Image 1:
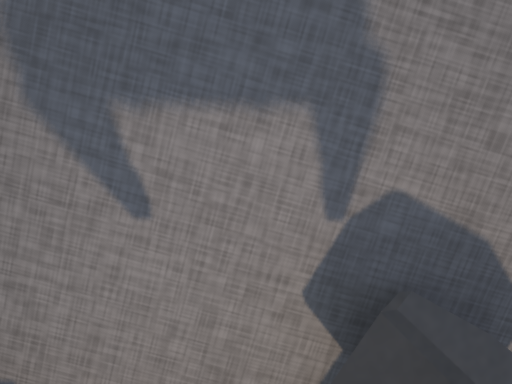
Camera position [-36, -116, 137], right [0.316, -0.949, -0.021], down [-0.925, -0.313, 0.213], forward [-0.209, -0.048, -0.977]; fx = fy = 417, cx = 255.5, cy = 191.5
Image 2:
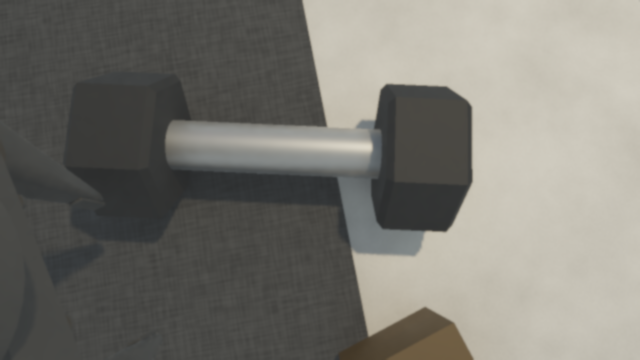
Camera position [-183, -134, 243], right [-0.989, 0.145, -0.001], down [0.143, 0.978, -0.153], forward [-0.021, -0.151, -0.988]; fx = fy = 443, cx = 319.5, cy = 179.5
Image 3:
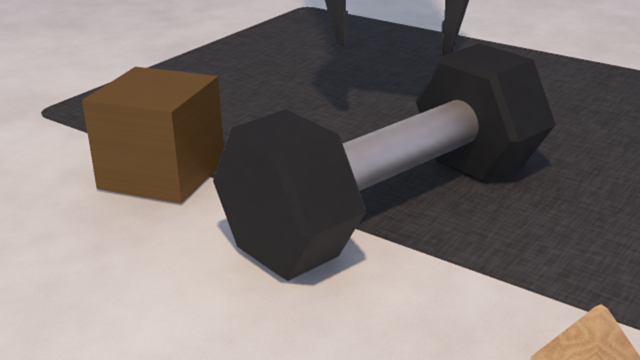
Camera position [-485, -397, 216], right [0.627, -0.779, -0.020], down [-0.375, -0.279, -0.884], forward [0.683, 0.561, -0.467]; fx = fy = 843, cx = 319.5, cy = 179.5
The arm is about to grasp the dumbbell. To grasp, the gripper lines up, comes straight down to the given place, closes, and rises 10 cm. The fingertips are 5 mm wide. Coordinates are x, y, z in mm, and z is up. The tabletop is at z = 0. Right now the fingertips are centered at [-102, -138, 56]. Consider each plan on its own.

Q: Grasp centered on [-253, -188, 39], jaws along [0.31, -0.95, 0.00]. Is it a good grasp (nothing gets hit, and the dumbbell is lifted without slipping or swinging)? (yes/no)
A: no

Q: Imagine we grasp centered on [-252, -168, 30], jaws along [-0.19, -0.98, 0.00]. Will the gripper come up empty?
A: Yes.
